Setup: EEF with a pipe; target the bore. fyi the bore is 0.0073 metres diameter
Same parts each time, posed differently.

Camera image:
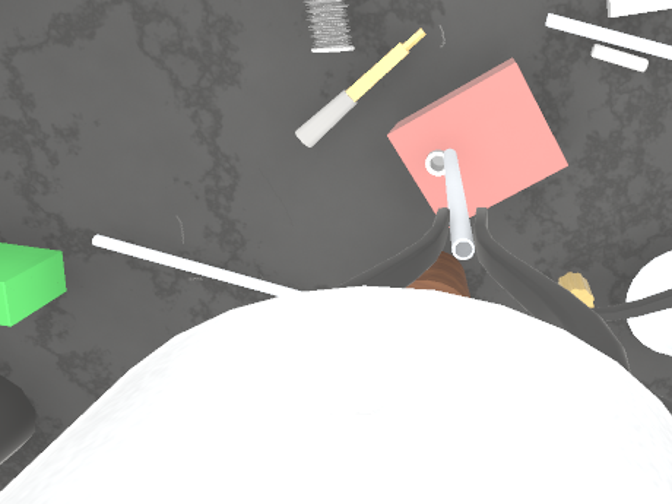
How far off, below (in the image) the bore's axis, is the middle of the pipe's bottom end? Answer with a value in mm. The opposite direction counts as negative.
-4
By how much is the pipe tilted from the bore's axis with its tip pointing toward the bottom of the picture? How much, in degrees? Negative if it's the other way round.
0.3
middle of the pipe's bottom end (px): (449, 155)
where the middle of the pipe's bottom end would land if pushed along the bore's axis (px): (450, 154)

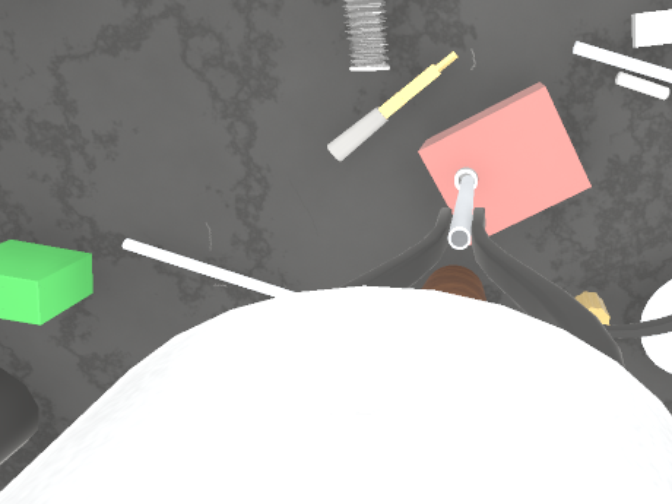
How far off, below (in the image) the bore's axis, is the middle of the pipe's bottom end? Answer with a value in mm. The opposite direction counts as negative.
-1
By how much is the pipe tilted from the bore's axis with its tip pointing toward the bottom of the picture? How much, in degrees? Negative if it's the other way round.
5.7
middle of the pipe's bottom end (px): (467, 181)
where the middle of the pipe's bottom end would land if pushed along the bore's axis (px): (468, 178)

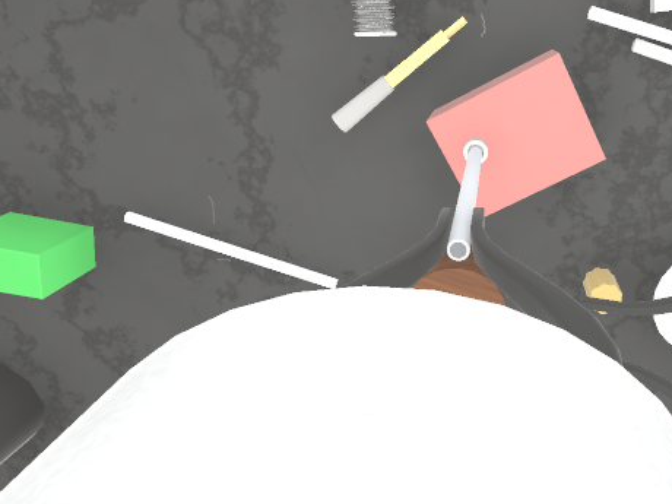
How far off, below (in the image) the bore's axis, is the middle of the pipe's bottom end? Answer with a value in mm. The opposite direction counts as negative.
0
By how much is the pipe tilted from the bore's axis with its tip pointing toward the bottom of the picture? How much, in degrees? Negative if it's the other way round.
0.0
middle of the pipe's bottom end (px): (475, 153)
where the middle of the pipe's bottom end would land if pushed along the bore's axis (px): (475, 152)

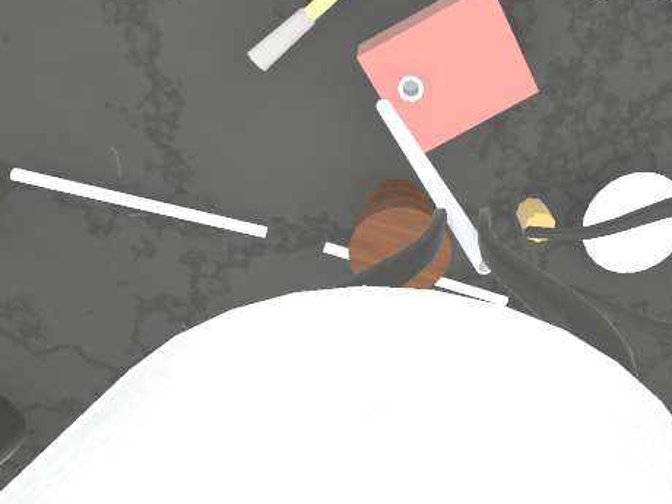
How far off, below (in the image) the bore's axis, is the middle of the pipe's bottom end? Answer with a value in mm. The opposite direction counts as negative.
3
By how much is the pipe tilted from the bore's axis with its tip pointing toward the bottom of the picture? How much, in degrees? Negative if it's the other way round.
-8.0
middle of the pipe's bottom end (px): (383, 105)
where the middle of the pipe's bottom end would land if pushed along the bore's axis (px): (383, 96)

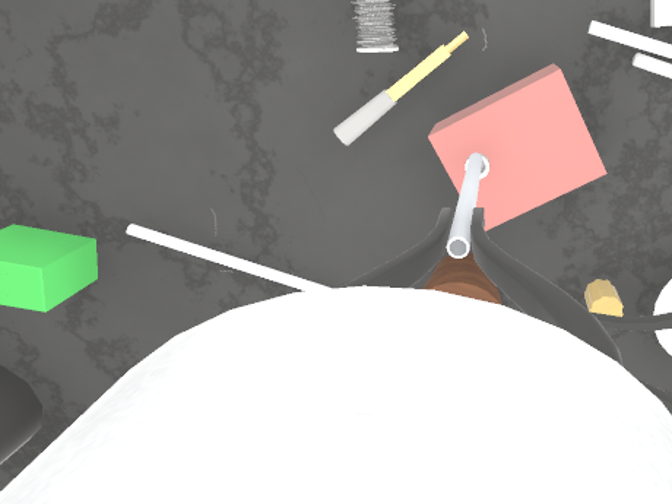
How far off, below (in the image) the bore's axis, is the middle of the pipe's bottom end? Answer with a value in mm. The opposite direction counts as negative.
-4
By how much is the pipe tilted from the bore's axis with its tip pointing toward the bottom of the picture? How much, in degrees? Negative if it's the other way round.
1.7
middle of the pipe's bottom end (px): (475, 159)
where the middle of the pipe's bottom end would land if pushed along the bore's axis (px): (475, 159)

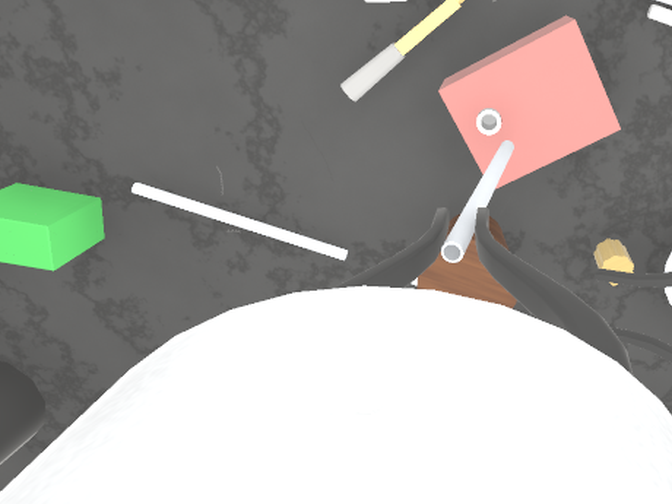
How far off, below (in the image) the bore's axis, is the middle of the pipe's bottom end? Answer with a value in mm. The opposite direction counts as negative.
10
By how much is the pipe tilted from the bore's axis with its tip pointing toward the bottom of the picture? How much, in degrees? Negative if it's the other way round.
1.2
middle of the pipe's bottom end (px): (507, 147)
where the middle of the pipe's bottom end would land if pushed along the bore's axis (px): (507, 144)

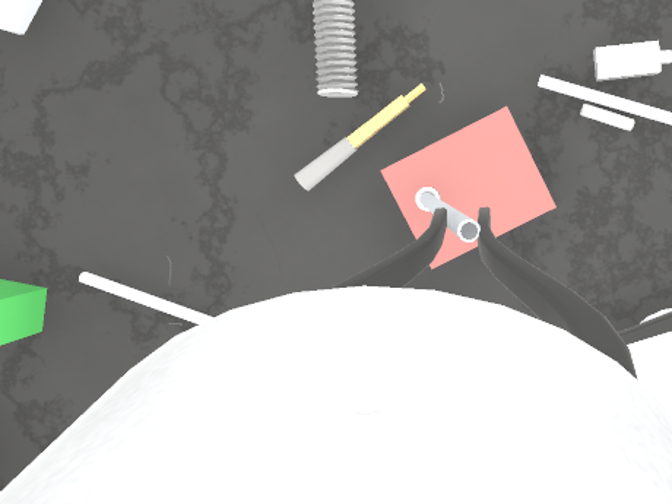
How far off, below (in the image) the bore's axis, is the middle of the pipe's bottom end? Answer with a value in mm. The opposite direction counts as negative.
0
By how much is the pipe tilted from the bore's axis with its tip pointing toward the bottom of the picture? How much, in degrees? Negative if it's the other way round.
-1.8
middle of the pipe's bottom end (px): (426, 199)
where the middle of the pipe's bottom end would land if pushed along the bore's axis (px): (427, 198)

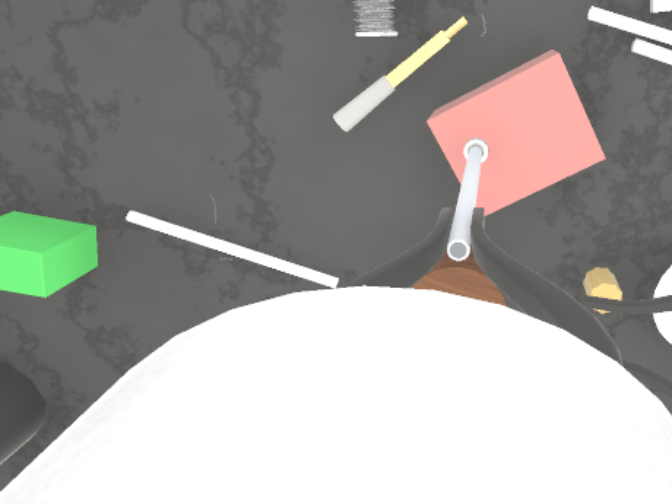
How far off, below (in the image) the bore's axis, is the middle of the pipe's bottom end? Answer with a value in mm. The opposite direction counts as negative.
0
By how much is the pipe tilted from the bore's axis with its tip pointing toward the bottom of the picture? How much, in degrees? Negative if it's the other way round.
-0.1
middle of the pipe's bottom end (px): (475, 153)
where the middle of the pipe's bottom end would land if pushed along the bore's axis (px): (475, 151)
